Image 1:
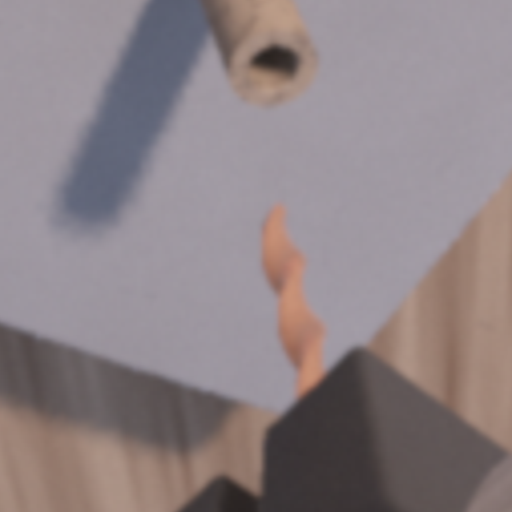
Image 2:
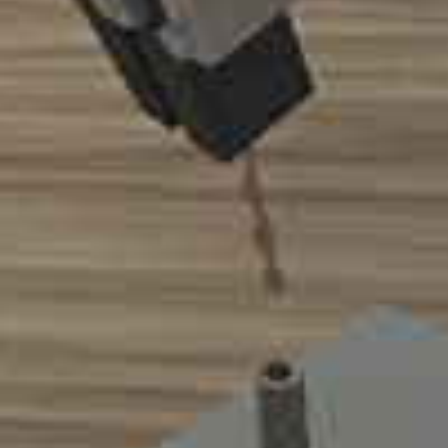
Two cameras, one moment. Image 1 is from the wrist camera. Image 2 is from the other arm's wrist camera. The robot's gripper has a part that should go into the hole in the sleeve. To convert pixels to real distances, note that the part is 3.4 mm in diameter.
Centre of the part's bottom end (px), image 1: (274, 220)
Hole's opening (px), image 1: (273, 68)
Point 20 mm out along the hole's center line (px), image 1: (333, 211)
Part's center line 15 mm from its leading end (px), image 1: (305, 340)
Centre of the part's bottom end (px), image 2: (274, 290)
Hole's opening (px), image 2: (278, 371)
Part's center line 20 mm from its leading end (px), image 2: (250, 180)
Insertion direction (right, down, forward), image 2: [0.02, 0.76, 0.65]
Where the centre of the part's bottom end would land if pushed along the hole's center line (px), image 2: (280, 389)
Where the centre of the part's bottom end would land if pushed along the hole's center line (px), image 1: (225, 86)

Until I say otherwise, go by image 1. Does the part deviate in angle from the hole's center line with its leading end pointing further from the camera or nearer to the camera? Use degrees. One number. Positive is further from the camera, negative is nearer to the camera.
+7

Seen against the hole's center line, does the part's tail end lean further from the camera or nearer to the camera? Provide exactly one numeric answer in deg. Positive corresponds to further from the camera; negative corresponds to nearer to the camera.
-7

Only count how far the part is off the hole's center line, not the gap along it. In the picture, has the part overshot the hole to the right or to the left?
It has overshot to the left.

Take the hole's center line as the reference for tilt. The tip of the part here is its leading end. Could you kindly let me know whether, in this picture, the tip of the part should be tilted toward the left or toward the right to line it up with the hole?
The tip should be tilted toward the left.

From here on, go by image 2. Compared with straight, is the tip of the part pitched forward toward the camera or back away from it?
The tip is pitched back away from the camera.

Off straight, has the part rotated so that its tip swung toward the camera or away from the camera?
Away from the camera
